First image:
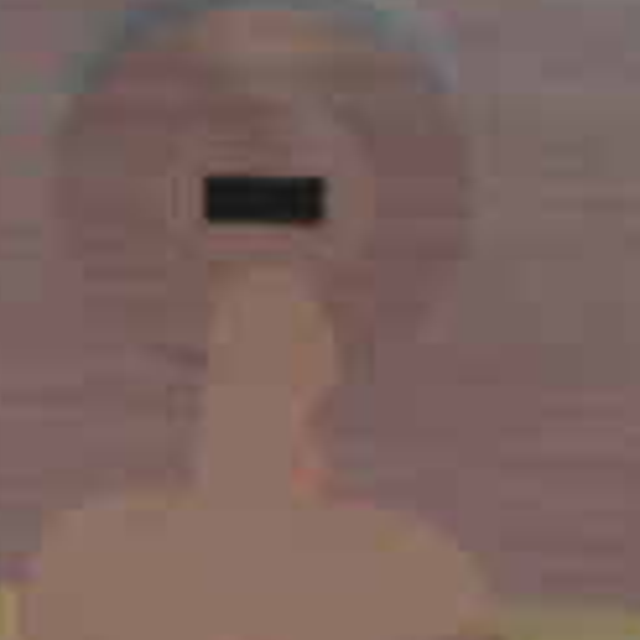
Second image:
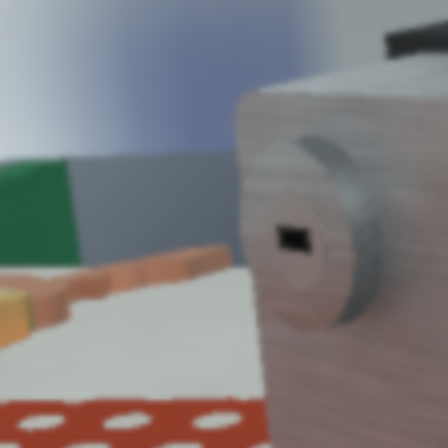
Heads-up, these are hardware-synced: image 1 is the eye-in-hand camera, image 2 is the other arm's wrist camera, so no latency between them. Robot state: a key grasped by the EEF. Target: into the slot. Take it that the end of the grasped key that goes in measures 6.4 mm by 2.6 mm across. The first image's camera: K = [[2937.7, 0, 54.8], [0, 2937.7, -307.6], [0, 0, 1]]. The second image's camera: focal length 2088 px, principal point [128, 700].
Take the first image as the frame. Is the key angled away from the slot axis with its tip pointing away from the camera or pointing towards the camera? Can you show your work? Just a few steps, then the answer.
Tip at [280, 289]
30 mm back along its center line: [256, 602]
If it were straight, that would be at [297, 623]
The difference has a component of 21.3 px towards the camera
At about 20.12 px/mm, that's 21.3 / 20.12 = 1.1 mm
Its back end leans asin(1.1 / 30) = 2° that way, so its tip points away from the camera
Final answer: away

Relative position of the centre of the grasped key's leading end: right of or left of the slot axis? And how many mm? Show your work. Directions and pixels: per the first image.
Tip at [280, 289], slot at [264, 199]
Gap along the axis ≈ 10.6 mm
Pushed straight in, it lands at [275, 198]
Its miss has a component of 11.4 px right
Scale that way ≈ 17.76 px/mm
Offset = 11.4 / 17.76 = 0.6 mm
Final answer: 0.6 mm right
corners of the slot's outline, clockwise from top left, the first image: [203, 172], [327, 177], [324, 227], [201, 221]
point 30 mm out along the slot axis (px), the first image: [277, 490]
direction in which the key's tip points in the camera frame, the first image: [0.11, -0.26, 0.96]
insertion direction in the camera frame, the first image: [0.05, -0.29, 0.96]
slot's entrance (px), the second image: [294, 239]
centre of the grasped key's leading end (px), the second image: [227, 257]
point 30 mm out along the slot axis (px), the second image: [88, 293]
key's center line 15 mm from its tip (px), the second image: [118, 279]
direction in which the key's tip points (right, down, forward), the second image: [0.87, -0.27, 0.41]
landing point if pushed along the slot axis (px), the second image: [297, 238]

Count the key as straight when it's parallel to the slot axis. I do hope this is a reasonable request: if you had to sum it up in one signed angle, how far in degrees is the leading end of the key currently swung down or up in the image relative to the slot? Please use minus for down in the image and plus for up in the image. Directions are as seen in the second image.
-2°
